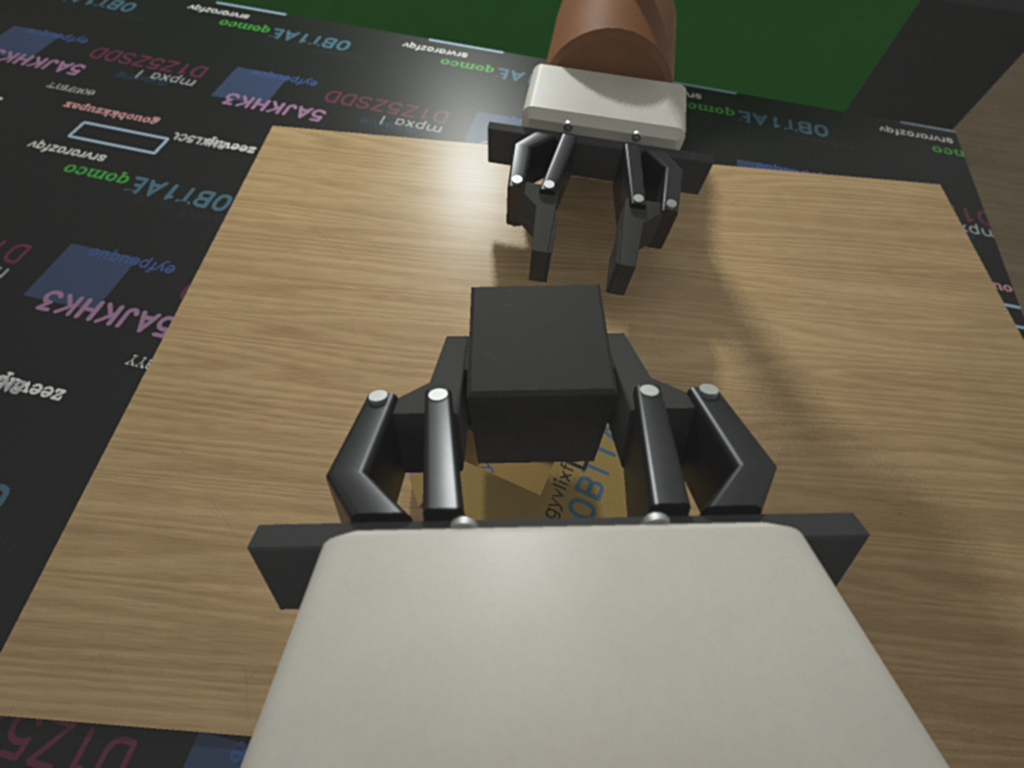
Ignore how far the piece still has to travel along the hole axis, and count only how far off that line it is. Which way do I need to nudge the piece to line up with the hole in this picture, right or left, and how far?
Left, 7.0 mm

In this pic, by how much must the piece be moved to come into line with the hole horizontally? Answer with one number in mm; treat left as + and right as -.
+7.0 mm

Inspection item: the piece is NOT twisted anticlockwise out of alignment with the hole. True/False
False

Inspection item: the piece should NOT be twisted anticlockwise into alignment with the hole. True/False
True

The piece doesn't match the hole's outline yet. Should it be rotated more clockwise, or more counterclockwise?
It should be rotated more clockwise.

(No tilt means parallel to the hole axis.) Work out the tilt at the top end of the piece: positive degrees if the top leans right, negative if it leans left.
-3.6°

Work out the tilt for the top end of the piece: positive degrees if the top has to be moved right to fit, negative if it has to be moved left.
+3.6°

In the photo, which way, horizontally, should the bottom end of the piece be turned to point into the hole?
Left

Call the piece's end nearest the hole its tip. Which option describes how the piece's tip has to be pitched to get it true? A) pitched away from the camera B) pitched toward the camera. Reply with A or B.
A

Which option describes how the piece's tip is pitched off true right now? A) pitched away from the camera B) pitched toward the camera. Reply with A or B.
B

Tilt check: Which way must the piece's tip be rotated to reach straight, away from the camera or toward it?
The tip must be rotated 3.8° away from the camera.

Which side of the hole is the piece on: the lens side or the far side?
the lens side

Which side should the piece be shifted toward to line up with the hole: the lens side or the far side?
the far side
